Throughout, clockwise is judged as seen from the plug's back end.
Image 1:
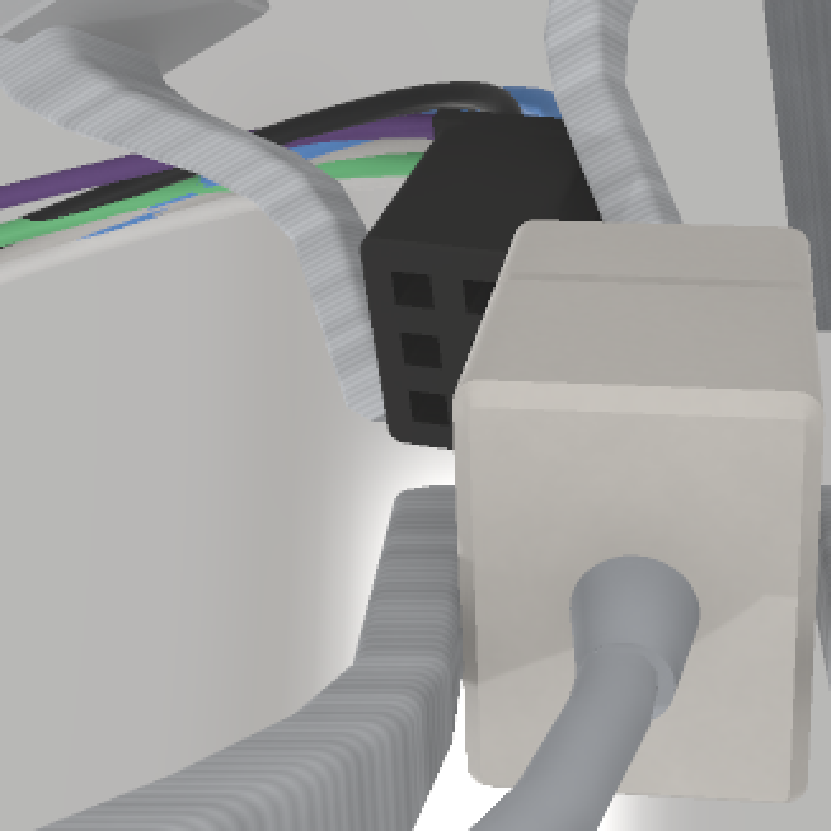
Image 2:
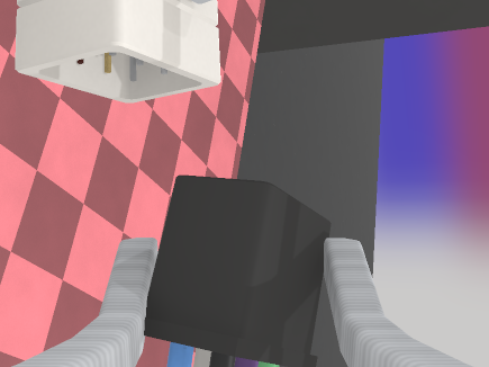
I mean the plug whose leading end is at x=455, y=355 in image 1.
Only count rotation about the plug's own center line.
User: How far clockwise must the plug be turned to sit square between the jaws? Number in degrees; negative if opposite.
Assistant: +30
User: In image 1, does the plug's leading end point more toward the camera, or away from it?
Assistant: toward
